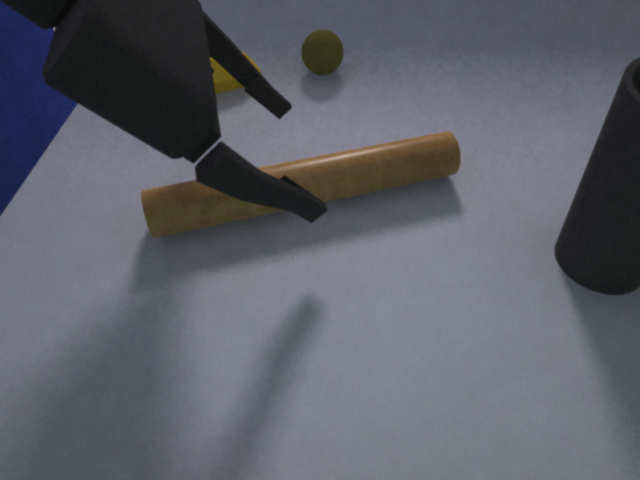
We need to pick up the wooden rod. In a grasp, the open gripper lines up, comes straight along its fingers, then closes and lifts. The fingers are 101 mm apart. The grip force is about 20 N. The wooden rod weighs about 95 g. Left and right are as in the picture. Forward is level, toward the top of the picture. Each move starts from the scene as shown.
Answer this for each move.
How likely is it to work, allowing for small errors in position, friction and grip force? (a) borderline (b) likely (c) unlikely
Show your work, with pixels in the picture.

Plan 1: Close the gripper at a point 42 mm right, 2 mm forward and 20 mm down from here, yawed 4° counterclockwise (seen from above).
Open fingertips: (339, 134) and (390, 227)
Their height above the table: 11 mm
Way in: clear.
The fingers overlap it by 32 mm from their tips.
Width at the pads: 31 mm
Once gripped, the pads press on it head-on.
Weight: about 95 g
Center of mass: (307, 181)
The pads can hold that.
Answer: b

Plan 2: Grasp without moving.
Open fingertips: (285, 113) and (317, 209)
Their height above the table: 31 mm
Way in: clear.
The fingers overlap it by 6 mm from their tips.
They meet a corner or a slope.
That's too steep for friction to hold.
Answer: c
